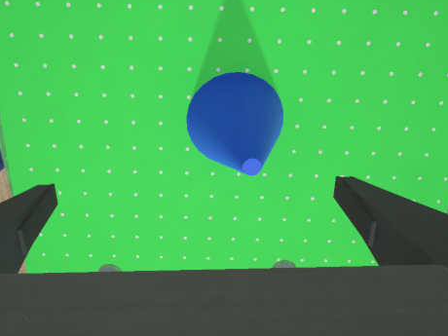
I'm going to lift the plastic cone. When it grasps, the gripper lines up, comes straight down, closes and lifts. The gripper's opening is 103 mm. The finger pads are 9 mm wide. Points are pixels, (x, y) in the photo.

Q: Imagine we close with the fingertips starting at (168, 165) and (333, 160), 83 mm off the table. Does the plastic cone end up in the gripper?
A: Yes
